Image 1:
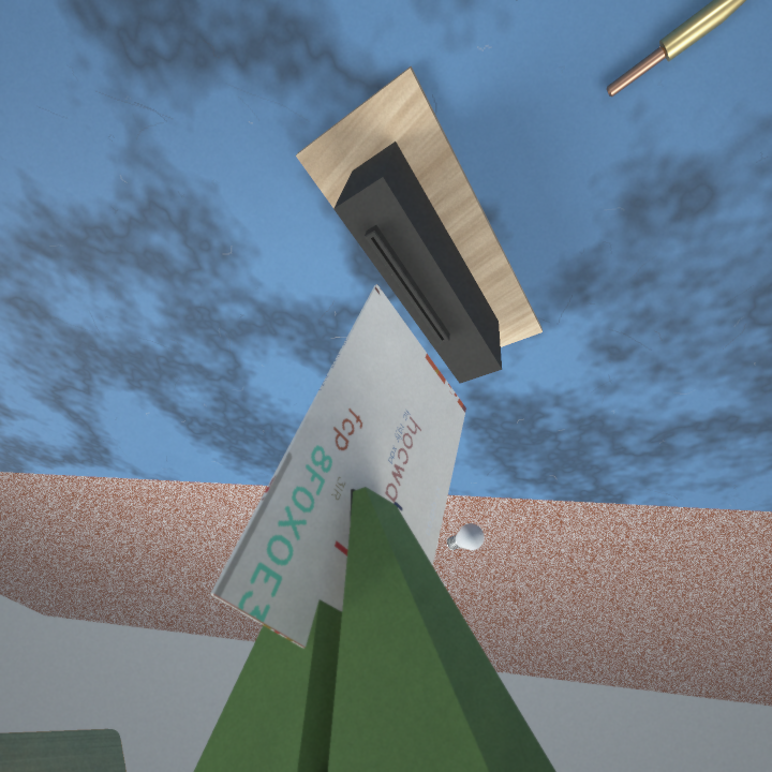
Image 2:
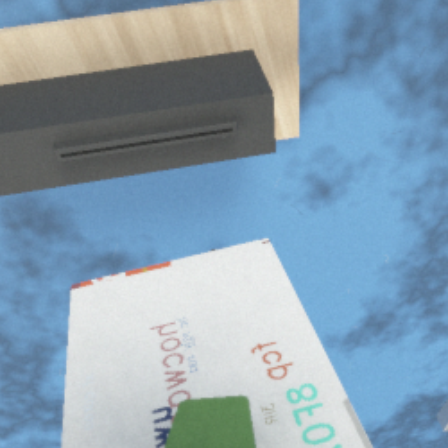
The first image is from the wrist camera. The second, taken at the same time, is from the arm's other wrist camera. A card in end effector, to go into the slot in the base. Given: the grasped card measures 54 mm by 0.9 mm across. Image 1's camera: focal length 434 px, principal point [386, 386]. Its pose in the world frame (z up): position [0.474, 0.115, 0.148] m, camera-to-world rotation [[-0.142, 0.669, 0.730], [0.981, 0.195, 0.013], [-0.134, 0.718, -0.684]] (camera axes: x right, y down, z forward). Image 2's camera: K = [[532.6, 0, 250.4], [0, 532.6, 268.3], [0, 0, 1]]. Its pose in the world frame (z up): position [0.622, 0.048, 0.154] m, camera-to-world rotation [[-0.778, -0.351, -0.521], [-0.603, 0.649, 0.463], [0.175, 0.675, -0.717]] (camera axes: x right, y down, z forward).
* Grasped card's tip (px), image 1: [425, 352]
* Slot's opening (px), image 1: [410, 293]
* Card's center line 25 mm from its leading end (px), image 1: [405, 411]
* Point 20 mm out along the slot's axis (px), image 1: [405, 324]
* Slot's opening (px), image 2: [147, 142]
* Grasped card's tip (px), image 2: [172, 261]
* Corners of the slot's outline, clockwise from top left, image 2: [63, 153], [229, 128], [229, 131], [64, 157]
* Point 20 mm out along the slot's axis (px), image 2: [150, 177]
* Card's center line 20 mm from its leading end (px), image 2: [181, 307]
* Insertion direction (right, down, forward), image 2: [-0.18, -0.67, 0.72]
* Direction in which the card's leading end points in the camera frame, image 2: [-0.23, -0.56, 0.79]
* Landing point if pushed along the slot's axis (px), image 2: [162, 173]
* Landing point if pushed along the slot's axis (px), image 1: [433, 275]
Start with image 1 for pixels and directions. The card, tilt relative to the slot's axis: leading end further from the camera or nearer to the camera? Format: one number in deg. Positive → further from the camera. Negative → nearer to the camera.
-1
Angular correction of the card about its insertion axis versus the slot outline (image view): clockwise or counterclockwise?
clockwise
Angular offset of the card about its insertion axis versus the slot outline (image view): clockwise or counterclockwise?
counterclockwise
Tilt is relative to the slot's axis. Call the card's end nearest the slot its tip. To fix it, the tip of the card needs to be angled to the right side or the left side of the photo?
It needs to be angled to the left side.
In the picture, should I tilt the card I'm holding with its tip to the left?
Yes
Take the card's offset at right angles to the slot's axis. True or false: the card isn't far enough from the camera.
True
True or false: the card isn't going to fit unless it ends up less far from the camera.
False
